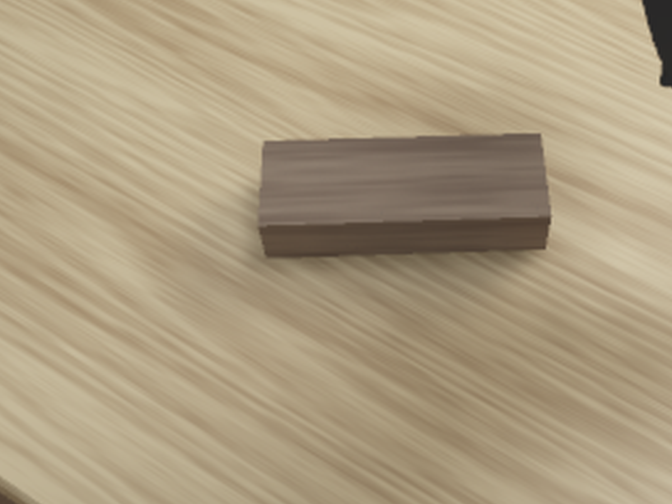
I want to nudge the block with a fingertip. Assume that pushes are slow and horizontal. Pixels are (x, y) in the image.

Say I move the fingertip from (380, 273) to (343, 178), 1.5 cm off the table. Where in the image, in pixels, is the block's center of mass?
(404, 195)

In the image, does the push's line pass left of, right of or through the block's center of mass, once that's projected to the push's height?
Left of it

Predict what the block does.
It slides, and turns clockwise by about 30° (seen from above).
